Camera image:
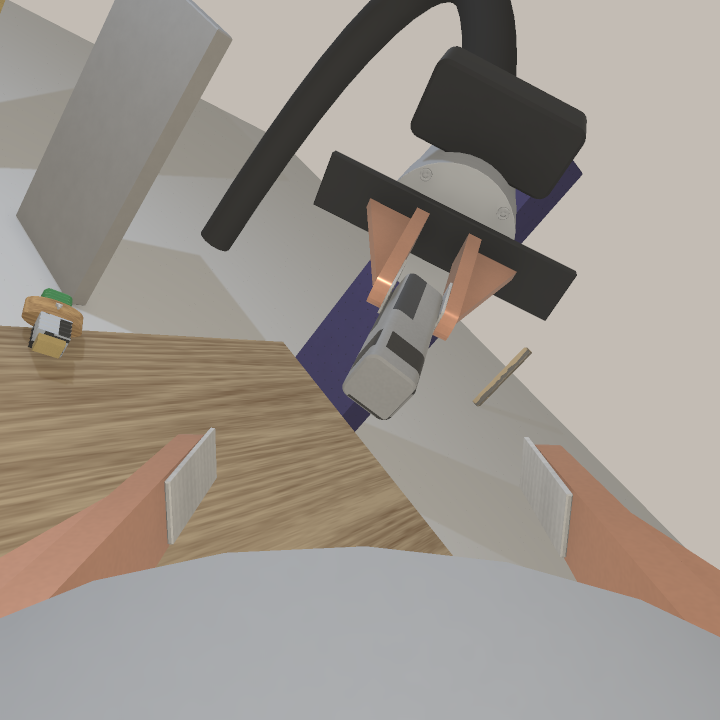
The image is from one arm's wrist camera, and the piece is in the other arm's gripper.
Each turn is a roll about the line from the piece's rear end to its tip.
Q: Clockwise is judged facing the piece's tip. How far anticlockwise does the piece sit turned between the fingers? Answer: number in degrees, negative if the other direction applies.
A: -12

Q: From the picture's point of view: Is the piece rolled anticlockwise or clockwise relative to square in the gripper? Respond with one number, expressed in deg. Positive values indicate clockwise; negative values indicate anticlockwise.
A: 12
